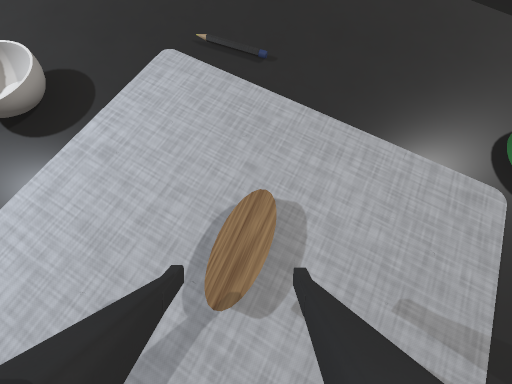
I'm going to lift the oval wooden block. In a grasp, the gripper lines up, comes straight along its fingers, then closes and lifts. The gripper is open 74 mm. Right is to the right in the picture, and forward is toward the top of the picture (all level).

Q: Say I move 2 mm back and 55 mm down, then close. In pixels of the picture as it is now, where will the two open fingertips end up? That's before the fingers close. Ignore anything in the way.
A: (204, 270) and (281, 271)

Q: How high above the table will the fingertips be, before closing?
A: 8 mm

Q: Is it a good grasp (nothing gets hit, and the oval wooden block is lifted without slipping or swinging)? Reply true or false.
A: true
